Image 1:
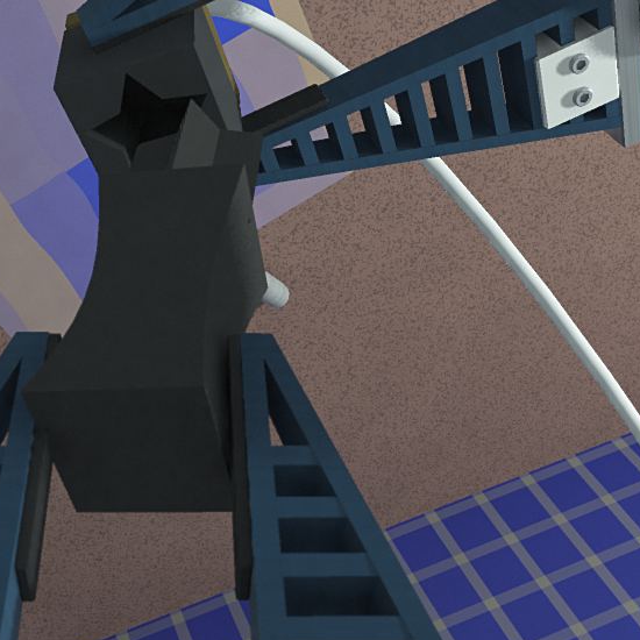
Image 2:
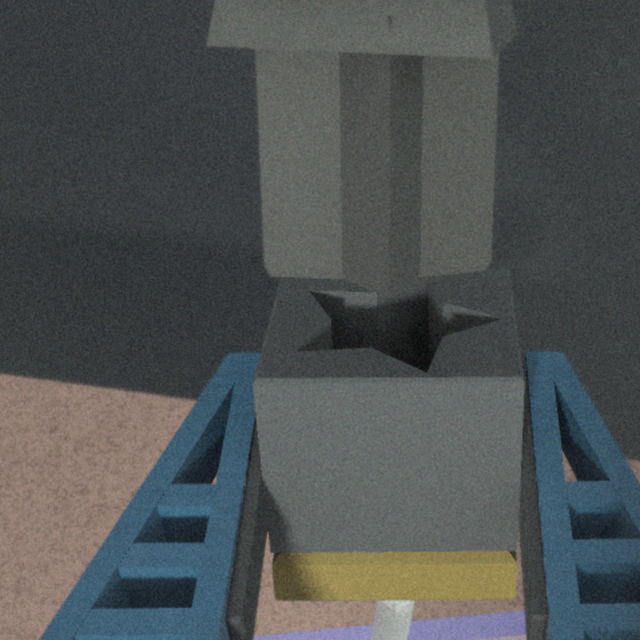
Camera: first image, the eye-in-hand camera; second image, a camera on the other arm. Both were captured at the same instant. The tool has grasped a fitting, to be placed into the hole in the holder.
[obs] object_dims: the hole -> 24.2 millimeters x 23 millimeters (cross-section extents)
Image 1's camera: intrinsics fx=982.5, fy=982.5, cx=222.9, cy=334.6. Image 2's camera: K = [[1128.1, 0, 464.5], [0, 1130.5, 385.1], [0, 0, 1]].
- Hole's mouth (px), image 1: (152, 131)
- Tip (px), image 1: (204, 155)
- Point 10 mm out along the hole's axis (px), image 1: (151, 162)
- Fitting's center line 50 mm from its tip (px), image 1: (156, 361)
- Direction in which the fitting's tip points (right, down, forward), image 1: [0.12, -0.70, 0.70]
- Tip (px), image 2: (375, 263)
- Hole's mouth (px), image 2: (392, 318)
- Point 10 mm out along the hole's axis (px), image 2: (390, 237)
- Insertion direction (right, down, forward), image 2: [-0.01, 0.86, 0.52]
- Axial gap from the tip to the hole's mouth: 11.2 mm
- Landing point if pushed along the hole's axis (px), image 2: (379, 360)
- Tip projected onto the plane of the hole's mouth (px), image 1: (203, 121)
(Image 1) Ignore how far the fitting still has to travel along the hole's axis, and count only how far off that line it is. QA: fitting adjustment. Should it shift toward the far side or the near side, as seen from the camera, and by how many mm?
Far side, 2.4 mm
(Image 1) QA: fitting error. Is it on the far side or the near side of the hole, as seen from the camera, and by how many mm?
Near side, 2.4 mm
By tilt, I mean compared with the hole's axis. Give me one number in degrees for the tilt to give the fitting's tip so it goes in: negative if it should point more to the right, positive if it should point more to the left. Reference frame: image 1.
+9°
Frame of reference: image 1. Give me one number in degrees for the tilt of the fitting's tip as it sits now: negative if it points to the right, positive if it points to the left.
-9°
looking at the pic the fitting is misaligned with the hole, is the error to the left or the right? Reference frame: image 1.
to the right
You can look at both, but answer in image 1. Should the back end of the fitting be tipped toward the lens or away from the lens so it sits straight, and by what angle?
Toward the lens, 2°
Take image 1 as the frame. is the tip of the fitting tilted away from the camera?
no
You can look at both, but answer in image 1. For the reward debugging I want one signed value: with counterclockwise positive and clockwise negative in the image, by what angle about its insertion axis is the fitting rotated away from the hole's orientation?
-9°
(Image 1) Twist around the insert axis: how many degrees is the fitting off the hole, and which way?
9°, clockwise
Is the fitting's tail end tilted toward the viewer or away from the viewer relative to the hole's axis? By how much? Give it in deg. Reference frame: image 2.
Away, 9°
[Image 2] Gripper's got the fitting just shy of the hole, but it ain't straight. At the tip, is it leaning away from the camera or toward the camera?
Toward
